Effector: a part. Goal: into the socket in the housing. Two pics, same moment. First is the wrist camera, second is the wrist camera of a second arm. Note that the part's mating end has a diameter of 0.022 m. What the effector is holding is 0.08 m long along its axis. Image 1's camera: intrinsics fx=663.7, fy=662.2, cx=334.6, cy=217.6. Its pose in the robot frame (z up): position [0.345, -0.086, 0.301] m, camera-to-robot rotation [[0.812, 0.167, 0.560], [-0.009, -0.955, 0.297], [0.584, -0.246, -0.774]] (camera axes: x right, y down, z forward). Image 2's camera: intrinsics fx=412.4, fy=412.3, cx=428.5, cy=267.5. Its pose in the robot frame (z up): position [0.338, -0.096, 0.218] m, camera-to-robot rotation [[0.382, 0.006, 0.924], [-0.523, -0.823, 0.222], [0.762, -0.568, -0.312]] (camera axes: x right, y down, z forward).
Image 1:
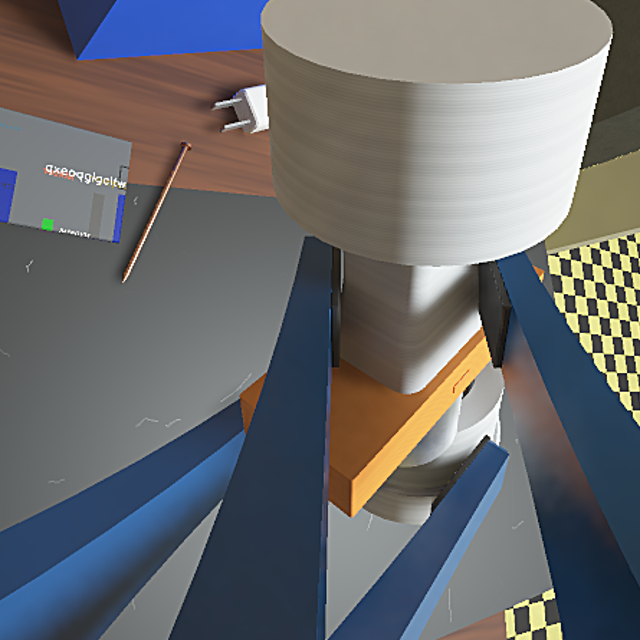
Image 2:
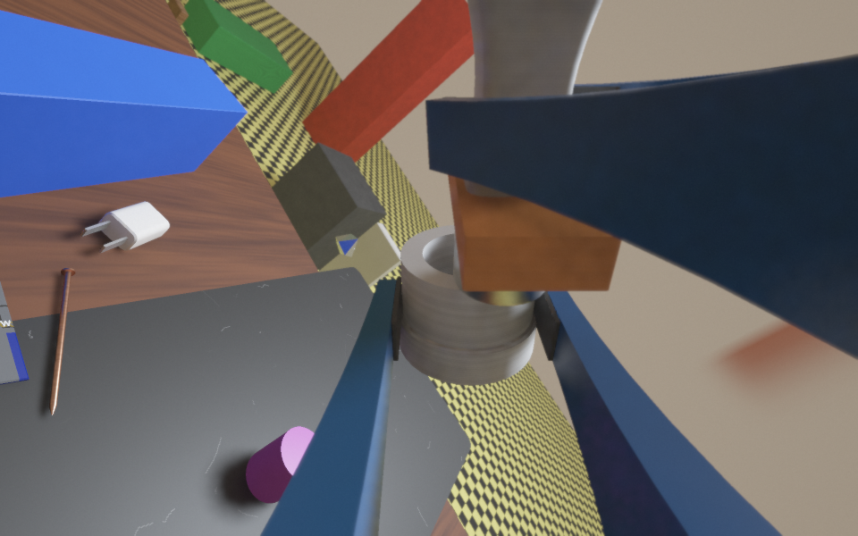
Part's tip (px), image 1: [400, 419]
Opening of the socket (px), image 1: [416, 363]
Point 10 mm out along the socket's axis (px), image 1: [419, 330]
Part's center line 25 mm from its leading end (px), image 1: [407, 328]
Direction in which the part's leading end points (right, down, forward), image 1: [0.01, 0.81, 0.59]
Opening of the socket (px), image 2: [469, 252]
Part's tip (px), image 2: [499, 280]
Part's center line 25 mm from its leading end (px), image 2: [510, 176]
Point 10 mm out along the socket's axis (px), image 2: [471, 218]
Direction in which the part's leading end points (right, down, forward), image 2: [0.00, 0.86, 0.50]
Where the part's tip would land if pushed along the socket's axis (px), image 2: [499, 280]
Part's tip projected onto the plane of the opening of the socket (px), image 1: [400, 420]
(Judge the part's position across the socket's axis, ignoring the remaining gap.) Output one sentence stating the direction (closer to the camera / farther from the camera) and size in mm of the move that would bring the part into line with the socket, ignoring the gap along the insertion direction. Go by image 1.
Move it 15.0 mm farther from the camera.
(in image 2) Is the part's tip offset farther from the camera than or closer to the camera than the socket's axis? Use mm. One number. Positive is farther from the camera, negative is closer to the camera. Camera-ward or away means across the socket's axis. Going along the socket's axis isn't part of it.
-13.0
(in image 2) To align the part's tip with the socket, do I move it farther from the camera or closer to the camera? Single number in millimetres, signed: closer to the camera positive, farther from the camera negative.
-13.0
